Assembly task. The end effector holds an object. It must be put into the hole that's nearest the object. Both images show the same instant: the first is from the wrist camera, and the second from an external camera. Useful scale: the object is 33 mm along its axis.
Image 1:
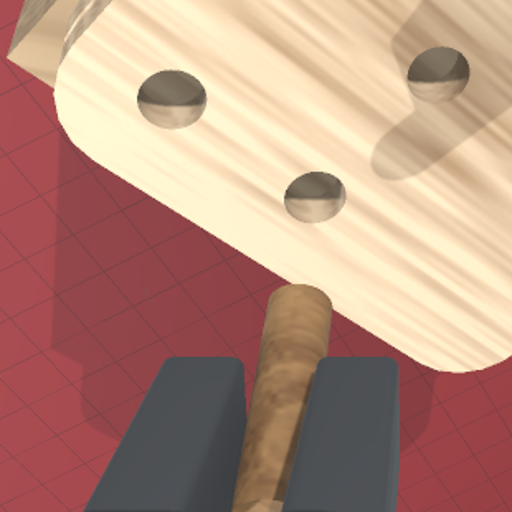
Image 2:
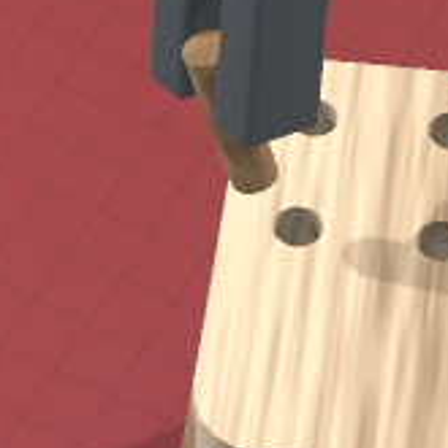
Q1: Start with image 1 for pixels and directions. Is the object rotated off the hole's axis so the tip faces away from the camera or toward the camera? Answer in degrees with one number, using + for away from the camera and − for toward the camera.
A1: -7

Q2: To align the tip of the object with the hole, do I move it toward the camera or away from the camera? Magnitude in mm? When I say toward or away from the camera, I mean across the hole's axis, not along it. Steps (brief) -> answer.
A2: Image 1: tip at [300, 305], hole at [315, 197]
Image 2: tip at [254, 175], hole at [298, 226]
Let g be the gap along the axis, d the offset away from image 1's camera, and s the offset to the right in image 1
s ≈ -5.0 mm
In image 1 it looks 14.6 mm out along the axis: 0.56 g + 0.83 d + 0.02 s = 14.6
In image 2 it looks 9.2 mm out along the axis: 0.6 g - 0.56 d - 0.57 s = 9.2
Solving: g = 16.6 mm, d = 6.5 mm
So: toward, 6.5 mm

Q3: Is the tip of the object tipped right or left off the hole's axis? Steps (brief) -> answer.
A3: Tip at [300, 305]
30 mm back along its center line: [272, 495]
If it were straight, that would be at [326, 468]
The difference has a component of 58.6 px left
At about 8.57 px/mm, that's 58.6 / 8.57 = 6.8 mm
Its rear end leans asin(6.8 / 30) = 13° that way, so its tip points right
So: right

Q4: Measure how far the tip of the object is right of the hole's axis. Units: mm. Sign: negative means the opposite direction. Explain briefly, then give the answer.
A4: Tip at [300, 305], hole at [315, 197]
Gap along the axis ≈ 16.6 mm
Pushed straight in, it lands at [289, 237]
Its miss has a component of 32.3 px left
Scale that way ≈ 6.52 px/mm
Offset = 32.3 / 6.52 = 5.0 mm
So: -5.0
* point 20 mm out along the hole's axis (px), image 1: [331, 278]
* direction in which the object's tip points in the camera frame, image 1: [0.00, -0.61, 0.79]
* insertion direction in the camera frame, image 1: [-0.22, -0.48, 0.85]
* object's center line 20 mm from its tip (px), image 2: [227, 101]
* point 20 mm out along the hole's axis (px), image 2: [299, 160]
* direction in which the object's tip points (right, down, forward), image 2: [0.26, 0.66, 0.70]
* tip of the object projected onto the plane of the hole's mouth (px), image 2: [255, 230]
